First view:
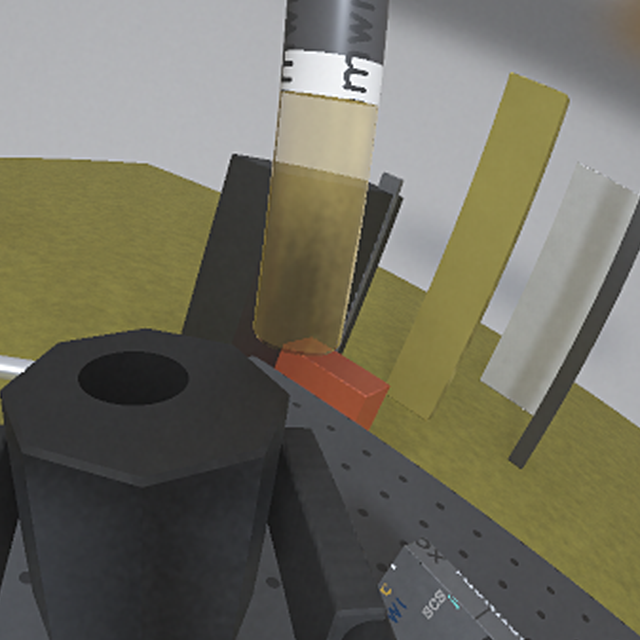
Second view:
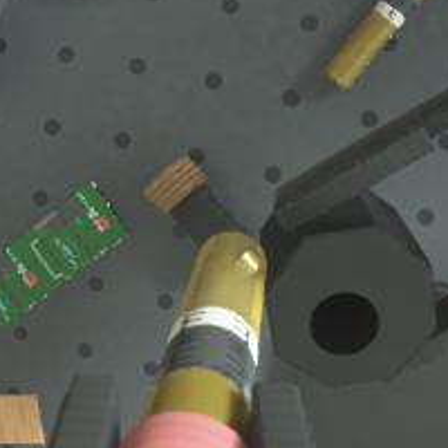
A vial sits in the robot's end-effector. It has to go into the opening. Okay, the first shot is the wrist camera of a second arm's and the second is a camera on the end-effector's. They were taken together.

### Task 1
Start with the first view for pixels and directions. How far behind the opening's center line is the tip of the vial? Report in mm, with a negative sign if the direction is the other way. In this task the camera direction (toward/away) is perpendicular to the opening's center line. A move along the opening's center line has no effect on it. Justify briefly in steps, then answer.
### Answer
The first view: tip at (296, 339), opening at (133, 376)
The second view: tip at (232, 262), opening at (344, 324)
Let g be the gap along the axis, d the offset away from the first view's camera, and s the offset to the right in the first view
s ≈ 24.8 mm
In the first view it looks 6.4 mm out along the axis: 0.87 g + 0.48 d - 0.08 s = 6.4
In the second view it looks -19.8 mm across the axis (right is positive): -0.99 d - 0.14 s = -19.8
Solving: g = 0.5 mm, d = 16.5 mm
So: +16.5

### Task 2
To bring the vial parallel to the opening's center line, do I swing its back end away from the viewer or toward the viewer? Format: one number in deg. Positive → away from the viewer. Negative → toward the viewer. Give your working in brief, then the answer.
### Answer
Tip at (296, 339)
50 mm back along its center line: (335, 36)
If it were straight, that would be at (328, 33)
The difference has a component of 3.0 px away from the viewer
At about 1.08 px/mm, that's 3.0 / 1.08 = 2.8 mm
Its back end leans asin(2.8 / 50) = 3° that way, so its tip points toward the viewer
So: -3

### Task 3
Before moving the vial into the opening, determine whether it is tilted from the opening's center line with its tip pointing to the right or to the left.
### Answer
left
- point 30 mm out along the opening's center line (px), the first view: (134, 169)
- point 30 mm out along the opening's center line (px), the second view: (362, 393)
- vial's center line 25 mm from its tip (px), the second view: (221, 309)
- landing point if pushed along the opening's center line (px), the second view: (232, 261)
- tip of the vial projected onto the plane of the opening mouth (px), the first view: (295, 342)
